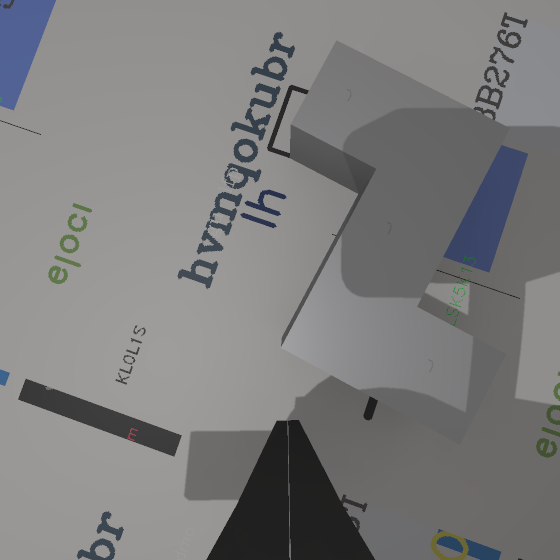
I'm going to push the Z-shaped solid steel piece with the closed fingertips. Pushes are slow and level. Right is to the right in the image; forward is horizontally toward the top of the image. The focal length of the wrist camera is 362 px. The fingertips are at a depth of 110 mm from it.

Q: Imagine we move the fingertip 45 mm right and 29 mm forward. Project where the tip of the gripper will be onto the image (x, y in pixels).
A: (436, 345)

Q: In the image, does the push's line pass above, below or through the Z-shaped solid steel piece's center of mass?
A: Below it

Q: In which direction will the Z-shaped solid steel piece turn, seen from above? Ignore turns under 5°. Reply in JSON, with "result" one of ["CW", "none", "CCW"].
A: {"result": "CCW"}

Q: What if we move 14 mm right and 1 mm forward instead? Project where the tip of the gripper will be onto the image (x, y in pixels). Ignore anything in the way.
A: (334, 438)
